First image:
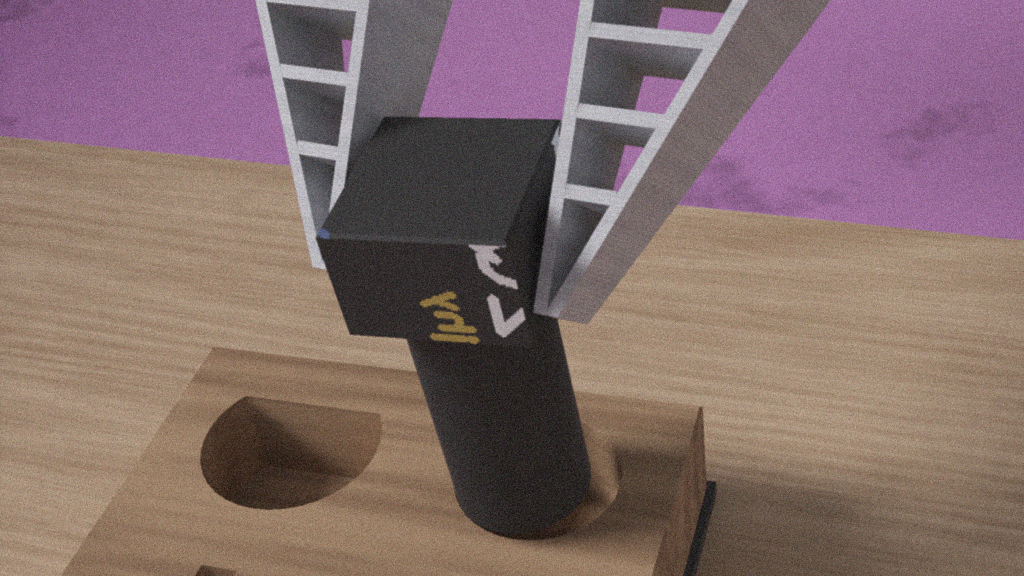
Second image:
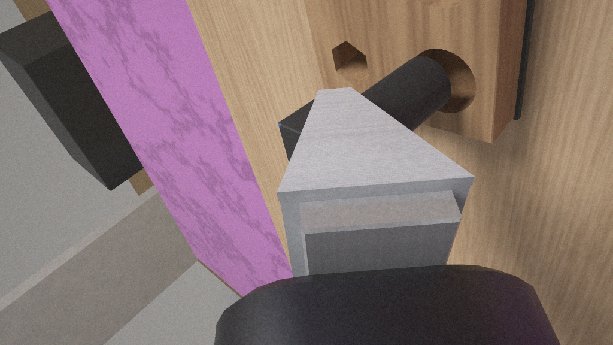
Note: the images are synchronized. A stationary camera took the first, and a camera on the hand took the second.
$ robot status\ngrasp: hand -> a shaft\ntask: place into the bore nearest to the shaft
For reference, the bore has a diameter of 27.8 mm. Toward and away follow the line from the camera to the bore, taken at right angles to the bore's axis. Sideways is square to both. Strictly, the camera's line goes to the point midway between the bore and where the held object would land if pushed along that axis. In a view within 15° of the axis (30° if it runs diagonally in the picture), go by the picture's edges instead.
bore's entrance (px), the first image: (537, 475)
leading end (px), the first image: (523, 479)
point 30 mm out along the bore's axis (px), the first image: (516, 338)
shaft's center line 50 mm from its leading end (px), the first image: (459, 243)
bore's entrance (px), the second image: (441, 82)
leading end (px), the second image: (425, 83)
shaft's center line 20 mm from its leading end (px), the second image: (393, 107)
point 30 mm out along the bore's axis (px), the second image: (397, 124)
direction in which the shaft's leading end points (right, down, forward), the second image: [0.71, -0.54, 0.45]
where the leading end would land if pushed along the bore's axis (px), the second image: (430, 78)
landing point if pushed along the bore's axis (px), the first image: (526, 495)
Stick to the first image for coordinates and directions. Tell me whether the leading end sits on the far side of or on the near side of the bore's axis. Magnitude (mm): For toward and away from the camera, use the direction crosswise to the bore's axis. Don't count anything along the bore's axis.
near side, 3.9 mm
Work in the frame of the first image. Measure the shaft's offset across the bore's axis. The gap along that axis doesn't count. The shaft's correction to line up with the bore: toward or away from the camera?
Away
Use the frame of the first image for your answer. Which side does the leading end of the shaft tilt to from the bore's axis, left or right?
right
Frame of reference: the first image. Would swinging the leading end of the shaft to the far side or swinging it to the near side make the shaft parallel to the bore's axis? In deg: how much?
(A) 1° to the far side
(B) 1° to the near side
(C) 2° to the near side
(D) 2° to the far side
C
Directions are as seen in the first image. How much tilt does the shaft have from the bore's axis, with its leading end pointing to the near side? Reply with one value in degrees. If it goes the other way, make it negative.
-2
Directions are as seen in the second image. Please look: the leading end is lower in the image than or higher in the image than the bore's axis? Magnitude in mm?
higher, 3.8 mm
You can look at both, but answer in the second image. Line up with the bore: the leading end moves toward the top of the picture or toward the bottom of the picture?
down
